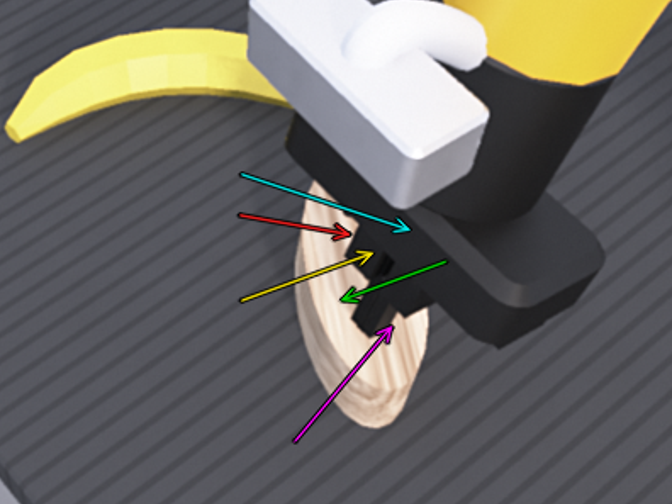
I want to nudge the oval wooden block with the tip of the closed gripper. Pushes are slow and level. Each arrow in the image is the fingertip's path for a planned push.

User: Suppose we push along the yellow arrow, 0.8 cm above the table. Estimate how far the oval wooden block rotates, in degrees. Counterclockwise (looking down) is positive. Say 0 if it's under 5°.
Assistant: -47
